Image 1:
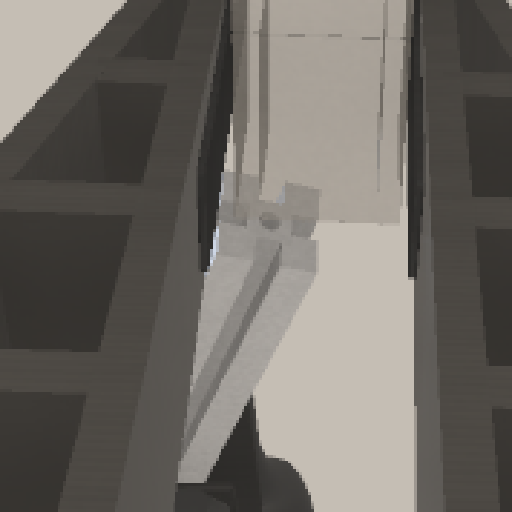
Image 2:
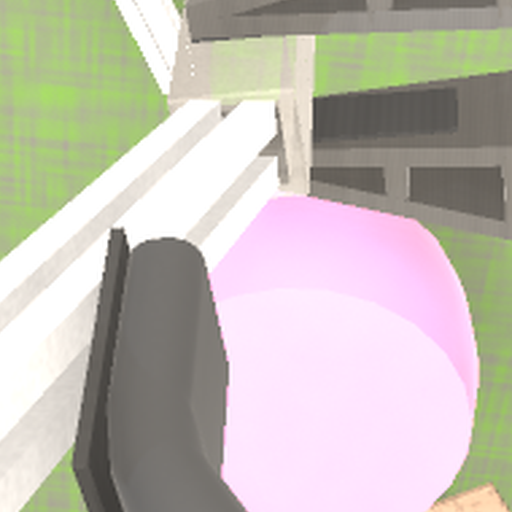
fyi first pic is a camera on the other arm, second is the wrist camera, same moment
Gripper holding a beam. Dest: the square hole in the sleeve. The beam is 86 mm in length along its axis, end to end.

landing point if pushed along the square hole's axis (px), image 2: [237, 115]
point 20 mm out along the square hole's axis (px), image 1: [316, 318]
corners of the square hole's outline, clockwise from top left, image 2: [187, 115], [278, 106], [290, 183], [202, 191]
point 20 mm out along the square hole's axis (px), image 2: [228, 250]
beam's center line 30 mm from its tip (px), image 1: [197, 372]
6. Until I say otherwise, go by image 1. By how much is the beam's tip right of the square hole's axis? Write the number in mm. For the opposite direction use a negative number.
-5
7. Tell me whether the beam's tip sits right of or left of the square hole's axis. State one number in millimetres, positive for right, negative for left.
-5
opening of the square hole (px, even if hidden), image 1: [320, 170]
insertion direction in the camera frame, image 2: [0.06, -0.65, 0.76]
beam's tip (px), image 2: [234, 143]
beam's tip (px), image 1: [270, 220]
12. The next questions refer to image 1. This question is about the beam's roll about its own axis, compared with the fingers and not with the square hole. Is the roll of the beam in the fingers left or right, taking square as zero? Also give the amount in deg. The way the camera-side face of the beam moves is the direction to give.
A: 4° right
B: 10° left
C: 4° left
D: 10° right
A
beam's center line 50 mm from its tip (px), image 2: [68, 315]
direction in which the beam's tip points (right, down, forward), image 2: [0.28, -0.41, 0.87]
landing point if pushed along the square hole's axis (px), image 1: [270, 171]
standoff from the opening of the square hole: 6 mm
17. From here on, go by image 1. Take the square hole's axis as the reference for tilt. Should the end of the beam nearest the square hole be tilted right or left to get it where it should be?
left
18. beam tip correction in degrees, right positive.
-16
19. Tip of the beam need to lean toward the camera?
No
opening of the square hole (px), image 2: [239, 150]
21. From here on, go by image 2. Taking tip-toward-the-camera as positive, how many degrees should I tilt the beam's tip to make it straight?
14 degrees
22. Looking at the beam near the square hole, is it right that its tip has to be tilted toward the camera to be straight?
Yes
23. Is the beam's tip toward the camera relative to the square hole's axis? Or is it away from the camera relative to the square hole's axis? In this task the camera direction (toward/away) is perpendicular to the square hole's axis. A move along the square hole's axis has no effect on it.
toward
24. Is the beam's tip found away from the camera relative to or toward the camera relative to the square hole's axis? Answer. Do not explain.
toward
